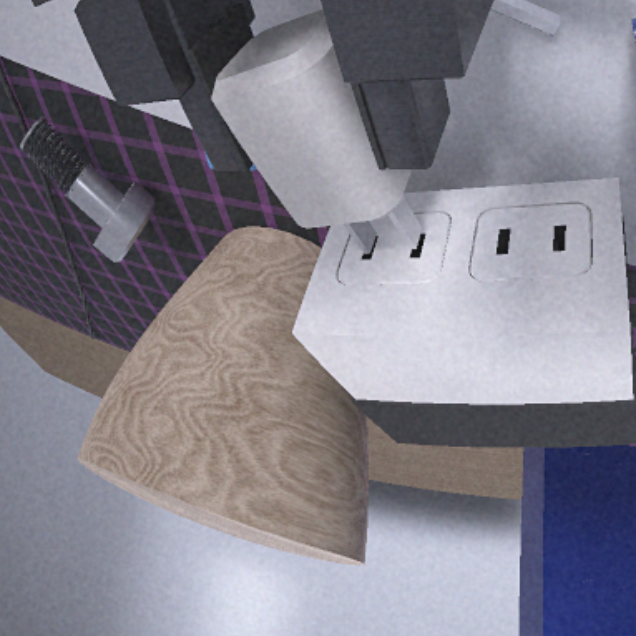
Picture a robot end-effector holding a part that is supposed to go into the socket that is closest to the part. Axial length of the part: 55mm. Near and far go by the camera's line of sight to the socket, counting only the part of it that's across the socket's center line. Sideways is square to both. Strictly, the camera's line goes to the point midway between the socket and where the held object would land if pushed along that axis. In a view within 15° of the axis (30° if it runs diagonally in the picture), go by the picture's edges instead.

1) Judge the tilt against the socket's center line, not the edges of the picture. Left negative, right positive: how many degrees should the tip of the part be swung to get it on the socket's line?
-5°
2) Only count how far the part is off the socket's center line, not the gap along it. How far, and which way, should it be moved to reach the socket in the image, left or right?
0.6 mm left
